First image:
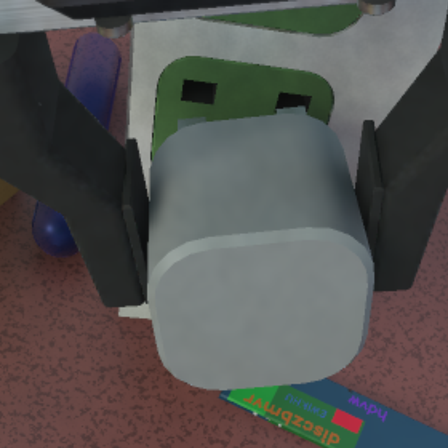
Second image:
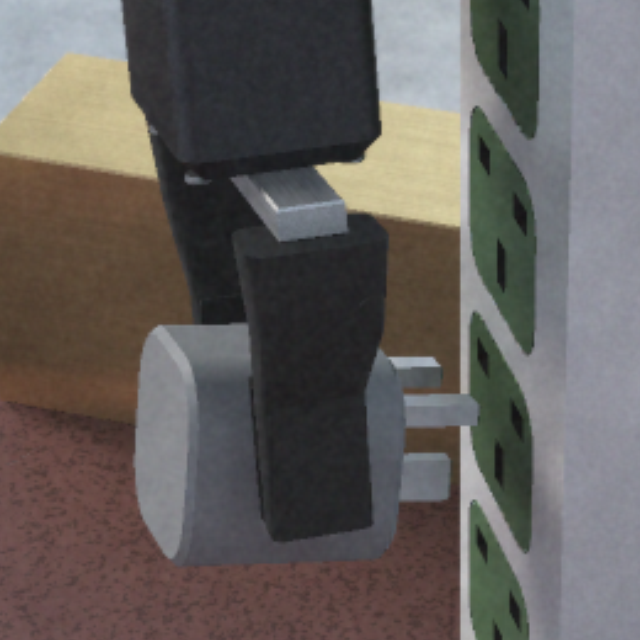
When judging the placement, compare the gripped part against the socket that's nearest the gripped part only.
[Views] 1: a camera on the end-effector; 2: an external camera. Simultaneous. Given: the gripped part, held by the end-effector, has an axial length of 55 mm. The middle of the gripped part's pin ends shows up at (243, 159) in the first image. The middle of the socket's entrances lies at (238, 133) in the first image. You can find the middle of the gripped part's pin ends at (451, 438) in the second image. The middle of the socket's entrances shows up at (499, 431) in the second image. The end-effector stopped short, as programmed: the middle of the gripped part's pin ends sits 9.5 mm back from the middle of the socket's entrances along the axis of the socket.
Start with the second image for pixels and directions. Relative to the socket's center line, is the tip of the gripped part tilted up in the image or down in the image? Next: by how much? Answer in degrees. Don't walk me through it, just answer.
down, 8°
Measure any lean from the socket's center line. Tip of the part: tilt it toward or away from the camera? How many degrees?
Toward, 6°
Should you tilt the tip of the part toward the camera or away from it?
toward
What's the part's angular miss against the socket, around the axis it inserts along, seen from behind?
13 degrees counterclockwise
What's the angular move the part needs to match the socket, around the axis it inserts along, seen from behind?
13 degrees clockwise
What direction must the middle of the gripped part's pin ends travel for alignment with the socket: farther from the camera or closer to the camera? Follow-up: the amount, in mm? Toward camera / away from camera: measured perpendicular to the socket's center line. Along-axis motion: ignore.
farther, 1.0 mm
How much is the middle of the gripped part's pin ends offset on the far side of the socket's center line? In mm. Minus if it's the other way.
-1.0
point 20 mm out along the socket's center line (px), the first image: (240, 193)
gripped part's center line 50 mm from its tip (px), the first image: (259, 303)
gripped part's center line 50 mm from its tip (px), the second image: (190, 444)
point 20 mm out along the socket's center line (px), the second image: (396, 448)
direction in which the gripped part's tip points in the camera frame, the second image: [0.94, -0.01, 0.35]
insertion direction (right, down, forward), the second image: [0.95, -0.15, 0.26]
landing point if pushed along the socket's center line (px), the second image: (500, 430)
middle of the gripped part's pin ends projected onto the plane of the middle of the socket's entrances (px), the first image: (242, 131)
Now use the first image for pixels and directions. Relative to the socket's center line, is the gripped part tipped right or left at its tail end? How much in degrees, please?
right, 2°
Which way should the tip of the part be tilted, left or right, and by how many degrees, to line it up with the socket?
Right, 2 degrees
